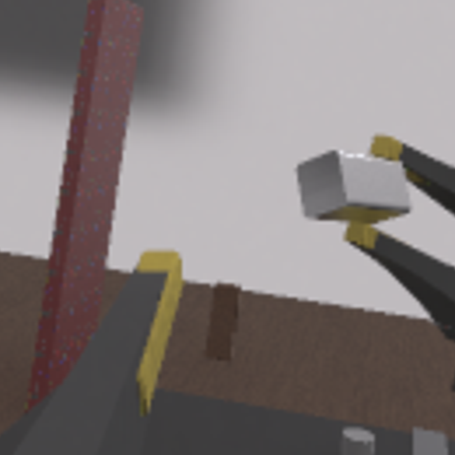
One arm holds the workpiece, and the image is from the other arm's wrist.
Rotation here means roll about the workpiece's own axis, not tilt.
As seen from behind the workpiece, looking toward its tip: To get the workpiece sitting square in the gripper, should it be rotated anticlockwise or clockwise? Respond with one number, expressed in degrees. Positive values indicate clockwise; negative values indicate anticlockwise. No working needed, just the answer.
-25
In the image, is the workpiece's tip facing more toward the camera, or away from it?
Toward
